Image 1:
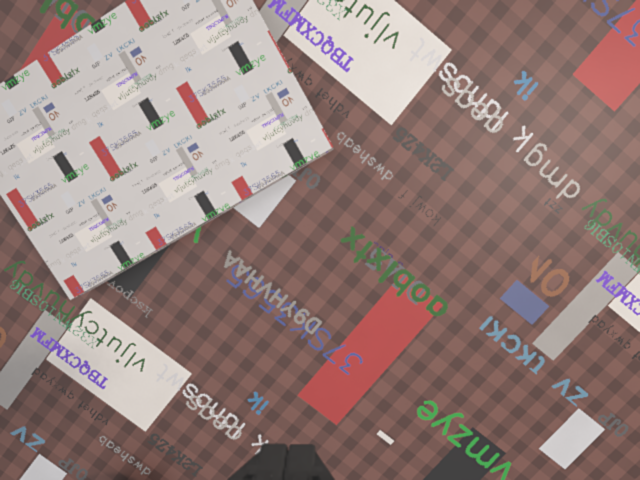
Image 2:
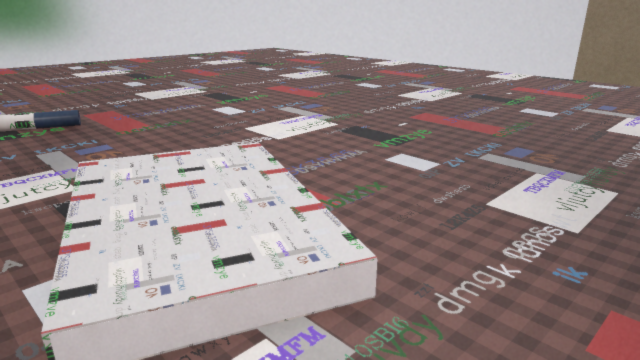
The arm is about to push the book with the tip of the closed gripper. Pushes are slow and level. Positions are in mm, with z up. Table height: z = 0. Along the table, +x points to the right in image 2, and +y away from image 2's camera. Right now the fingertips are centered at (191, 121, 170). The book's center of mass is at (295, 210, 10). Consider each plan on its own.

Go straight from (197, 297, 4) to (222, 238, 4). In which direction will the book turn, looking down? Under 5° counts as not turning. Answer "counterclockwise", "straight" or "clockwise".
counterclockwise

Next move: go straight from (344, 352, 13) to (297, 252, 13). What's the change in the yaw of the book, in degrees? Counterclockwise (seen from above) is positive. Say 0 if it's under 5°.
20

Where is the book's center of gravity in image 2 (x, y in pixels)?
(196, 215)
